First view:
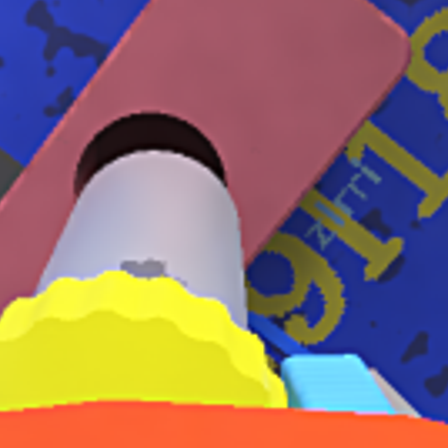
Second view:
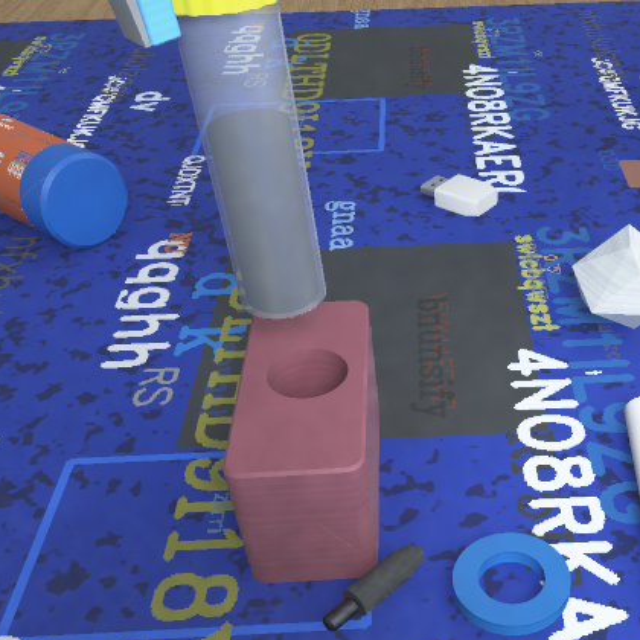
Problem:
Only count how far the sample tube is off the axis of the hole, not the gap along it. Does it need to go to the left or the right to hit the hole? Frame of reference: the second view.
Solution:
right

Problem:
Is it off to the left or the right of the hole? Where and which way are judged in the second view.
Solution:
left

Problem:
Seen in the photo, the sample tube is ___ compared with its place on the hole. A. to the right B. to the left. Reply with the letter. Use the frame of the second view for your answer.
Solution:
B

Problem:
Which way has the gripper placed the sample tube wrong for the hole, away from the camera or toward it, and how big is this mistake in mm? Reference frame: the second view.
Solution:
Away from the camera, 0.9 mm.

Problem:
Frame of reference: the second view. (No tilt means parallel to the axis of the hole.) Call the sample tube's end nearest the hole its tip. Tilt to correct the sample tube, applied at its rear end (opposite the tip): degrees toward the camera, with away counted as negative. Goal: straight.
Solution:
2°

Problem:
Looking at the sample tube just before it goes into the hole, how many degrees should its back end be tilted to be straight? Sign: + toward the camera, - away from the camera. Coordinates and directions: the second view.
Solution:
+2°
